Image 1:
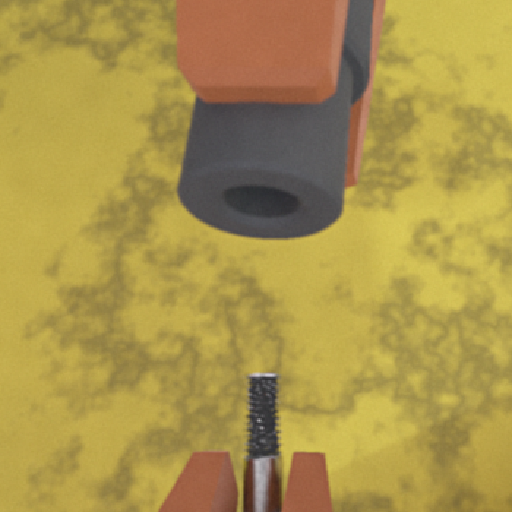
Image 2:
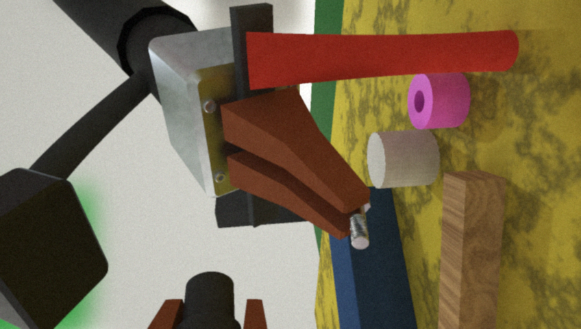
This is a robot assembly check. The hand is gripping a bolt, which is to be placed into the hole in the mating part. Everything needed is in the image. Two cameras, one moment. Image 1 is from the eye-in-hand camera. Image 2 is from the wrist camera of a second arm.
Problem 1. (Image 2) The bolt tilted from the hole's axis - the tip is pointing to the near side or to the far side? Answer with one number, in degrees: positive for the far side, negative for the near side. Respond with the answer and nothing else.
-5
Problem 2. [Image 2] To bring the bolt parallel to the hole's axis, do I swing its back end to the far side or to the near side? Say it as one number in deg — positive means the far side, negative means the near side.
-5
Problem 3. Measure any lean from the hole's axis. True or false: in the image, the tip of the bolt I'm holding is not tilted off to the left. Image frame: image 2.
False
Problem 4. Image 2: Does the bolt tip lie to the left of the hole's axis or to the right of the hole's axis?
Right
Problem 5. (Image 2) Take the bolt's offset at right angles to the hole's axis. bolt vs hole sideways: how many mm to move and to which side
43 mm, left
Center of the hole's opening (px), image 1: [261, 207]
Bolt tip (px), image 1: [263, 373]
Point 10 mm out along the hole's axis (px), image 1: [245, 332]
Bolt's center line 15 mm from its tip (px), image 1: [263, 502]
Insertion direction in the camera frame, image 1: [0.01, -0.87, 0.50]
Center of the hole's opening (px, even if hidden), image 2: [210, 285]
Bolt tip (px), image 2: [360, 243]
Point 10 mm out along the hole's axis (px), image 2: [211, 256]
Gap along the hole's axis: 2 mm
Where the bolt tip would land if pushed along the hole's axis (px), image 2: [362, 248]
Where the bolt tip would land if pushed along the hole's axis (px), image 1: [264, 360]
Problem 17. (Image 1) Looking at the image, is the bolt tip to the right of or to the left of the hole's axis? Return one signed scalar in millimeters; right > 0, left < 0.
2
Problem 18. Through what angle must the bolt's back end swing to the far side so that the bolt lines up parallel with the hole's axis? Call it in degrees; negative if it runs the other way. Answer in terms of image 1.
-13
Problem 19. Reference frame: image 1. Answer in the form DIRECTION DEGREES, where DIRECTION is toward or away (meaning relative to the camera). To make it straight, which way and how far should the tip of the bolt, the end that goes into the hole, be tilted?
away 13
